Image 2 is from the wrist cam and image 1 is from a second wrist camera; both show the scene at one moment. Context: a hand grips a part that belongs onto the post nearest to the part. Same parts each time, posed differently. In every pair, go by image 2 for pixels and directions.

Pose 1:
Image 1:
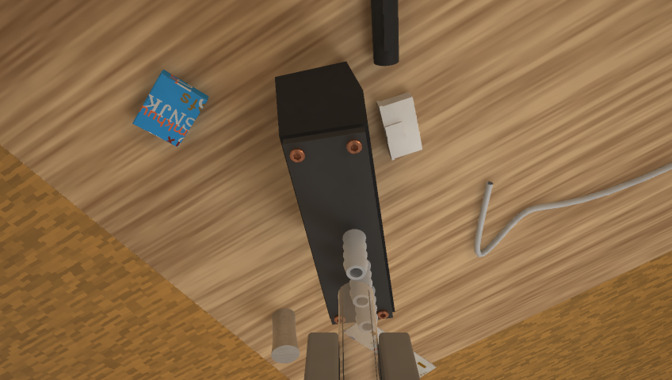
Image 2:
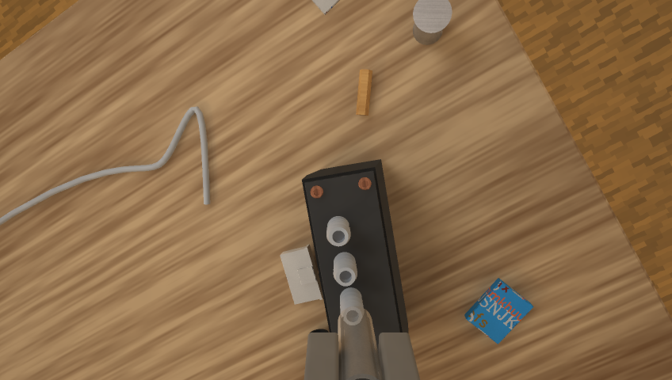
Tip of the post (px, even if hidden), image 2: (352, 316)

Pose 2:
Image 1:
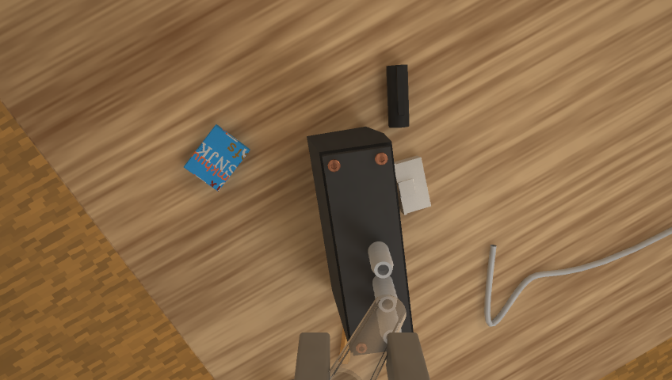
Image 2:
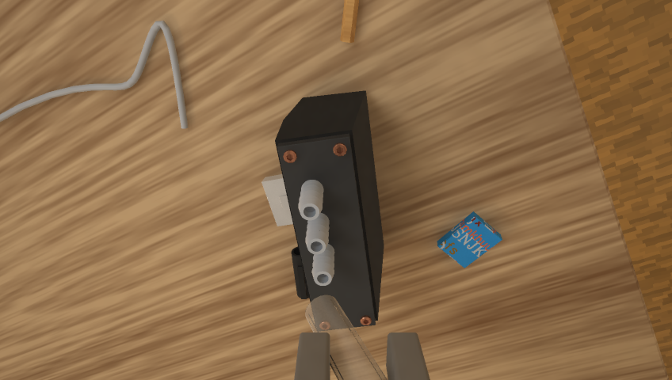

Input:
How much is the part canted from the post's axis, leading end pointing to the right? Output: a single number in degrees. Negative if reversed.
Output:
-23
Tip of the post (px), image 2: (322, 278)

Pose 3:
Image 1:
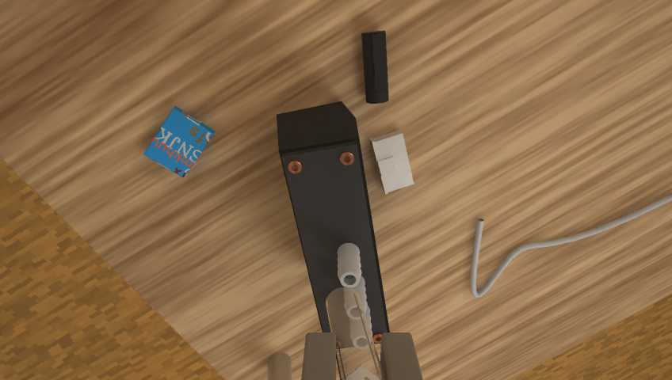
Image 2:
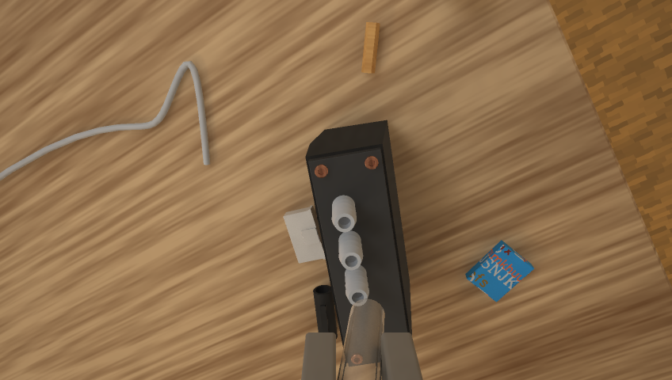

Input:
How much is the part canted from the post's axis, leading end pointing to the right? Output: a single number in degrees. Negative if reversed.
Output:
8
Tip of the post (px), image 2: (357, 297)

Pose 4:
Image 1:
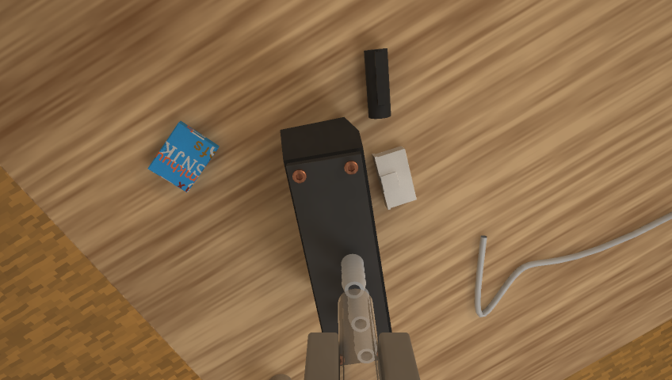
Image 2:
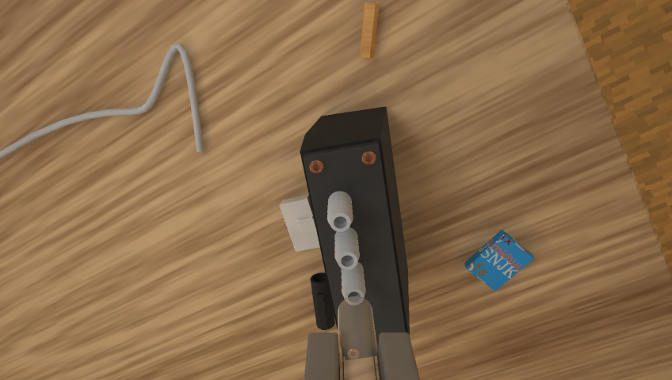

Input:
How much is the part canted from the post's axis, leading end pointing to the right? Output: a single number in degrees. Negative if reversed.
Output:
0
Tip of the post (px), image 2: (354, 297)

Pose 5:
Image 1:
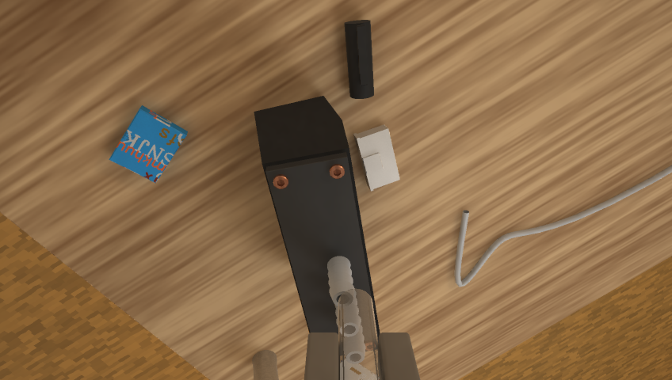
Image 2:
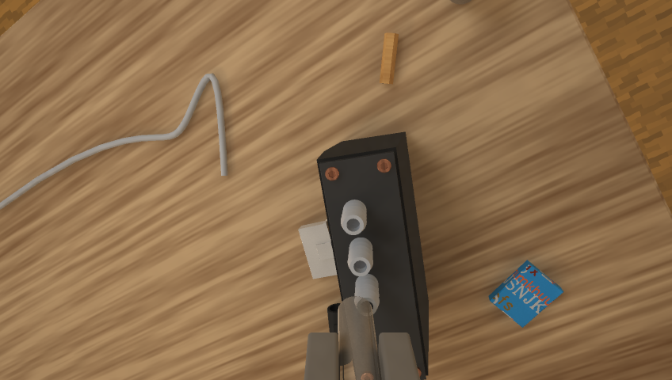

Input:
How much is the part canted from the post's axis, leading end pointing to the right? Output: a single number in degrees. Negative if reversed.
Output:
-4
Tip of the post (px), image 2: (366, 306)

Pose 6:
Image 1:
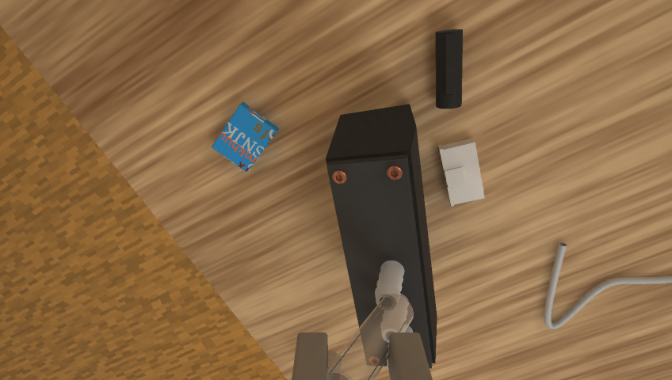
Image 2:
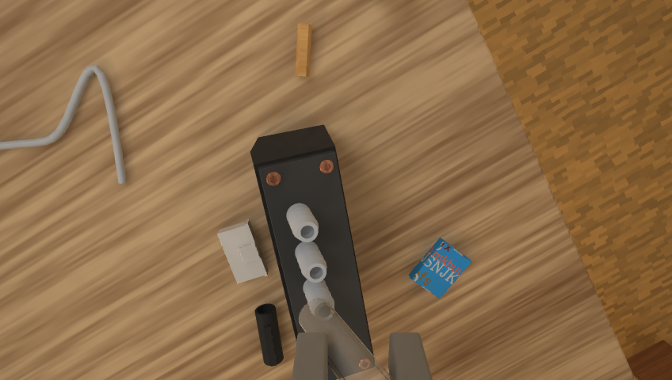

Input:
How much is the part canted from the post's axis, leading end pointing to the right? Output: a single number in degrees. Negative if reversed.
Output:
-12
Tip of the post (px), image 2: (324, 311)
